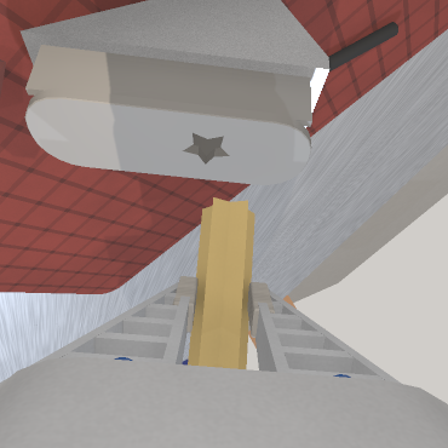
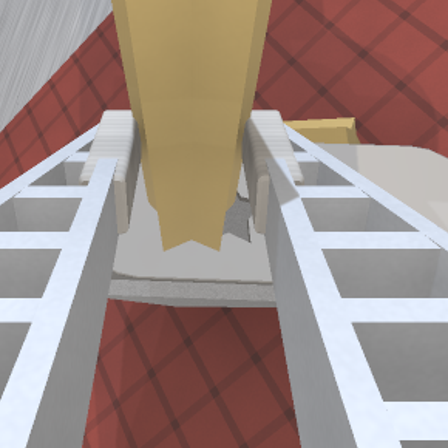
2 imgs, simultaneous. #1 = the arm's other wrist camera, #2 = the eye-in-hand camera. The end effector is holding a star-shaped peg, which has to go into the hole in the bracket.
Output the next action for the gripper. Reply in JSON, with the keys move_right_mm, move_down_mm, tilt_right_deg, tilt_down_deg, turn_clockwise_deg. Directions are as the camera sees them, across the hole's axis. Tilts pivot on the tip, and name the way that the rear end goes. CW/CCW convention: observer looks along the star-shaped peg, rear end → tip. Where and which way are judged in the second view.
{"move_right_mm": 10.3, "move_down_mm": -8.0, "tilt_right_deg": 0, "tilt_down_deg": 9, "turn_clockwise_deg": 2}
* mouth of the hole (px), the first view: [206, 148]
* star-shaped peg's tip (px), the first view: [229, 208]
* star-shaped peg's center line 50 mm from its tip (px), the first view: [218, 351]
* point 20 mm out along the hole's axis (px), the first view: [202, 189]
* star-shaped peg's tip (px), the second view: [191, 215]
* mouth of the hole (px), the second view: [228, 212]
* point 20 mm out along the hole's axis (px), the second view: [233, 194]
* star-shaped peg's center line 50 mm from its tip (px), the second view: [191, 80]
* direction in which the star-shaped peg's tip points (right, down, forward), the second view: [0.00, 0.50, 0.87]
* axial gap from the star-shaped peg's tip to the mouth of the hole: 32 mm
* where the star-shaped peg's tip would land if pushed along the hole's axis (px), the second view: [192, 240]
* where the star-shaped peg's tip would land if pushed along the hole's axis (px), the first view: [233, 137]
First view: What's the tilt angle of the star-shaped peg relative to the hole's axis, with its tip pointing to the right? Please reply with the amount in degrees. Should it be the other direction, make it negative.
0
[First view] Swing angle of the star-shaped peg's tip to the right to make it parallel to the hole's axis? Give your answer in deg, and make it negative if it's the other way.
0
